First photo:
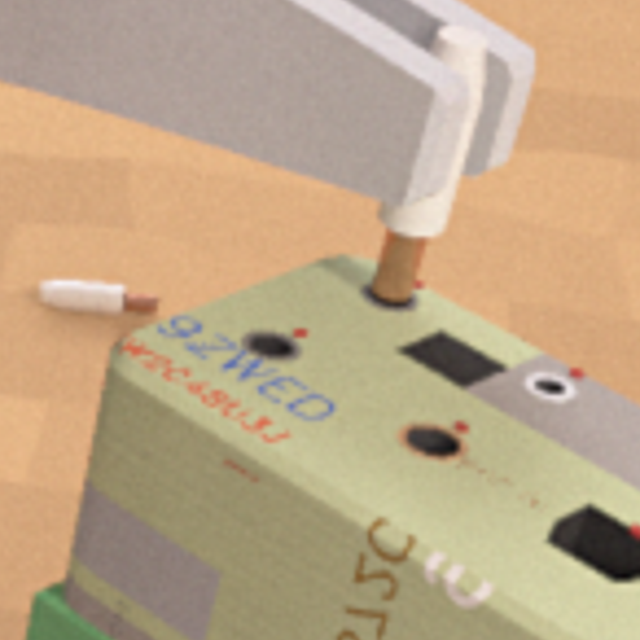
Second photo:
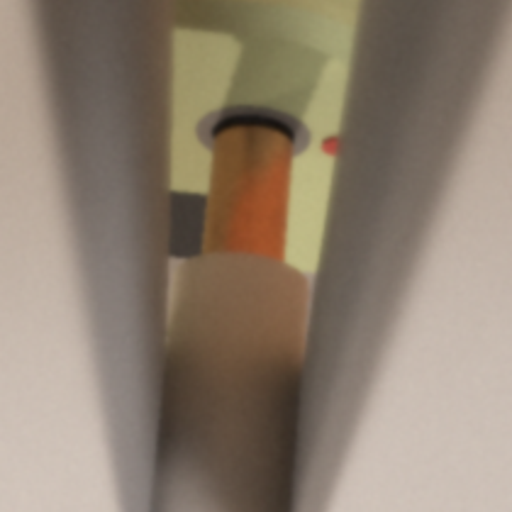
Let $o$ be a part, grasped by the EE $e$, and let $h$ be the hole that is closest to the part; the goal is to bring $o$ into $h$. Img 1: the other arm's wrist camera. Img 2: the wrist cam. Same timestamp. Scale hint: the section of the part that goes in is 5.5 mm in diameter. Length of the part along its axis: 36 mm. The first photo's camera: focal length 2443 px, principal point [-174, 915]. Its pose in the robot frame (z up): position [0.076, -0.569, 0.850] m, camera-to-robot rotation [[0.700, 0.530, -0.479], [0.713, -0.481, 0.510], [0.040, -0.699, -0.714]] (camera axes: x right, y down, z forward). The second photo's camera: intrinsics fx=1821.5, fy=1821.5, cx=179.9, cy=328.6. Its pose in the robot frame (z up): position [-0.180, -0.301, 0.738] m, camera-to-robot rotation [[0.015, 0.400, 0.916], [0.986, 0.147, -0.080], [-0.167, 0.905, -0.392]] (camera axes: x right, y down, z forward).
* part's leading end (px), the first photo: [390, 295]
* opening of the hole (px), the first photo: [390, 297]
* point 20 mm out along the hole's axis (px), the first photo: [429, 157]
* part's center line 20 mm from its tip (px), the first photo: [429, 155]
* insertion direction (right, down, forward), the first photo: [-0.09, 0.73, 0.68]
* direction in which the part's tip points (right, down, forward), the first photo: [-0.09, 0.73, 0.68]
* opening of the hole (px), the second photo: [253, 134]
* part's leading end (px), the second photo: [254, 136]
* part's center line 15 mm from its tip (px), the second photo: [236, 337]
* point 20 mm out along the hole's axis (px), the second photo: [228, 407]
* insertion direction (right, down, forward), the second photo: [0.10, -0.91, 0.39]
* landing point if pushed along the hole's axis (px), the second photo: [254, 134]
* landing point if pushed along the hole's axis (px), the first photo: [389, 296]
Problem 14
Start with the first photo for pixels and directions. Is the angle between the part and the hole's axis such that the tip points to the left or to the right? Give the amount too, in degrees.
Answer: 0 deg
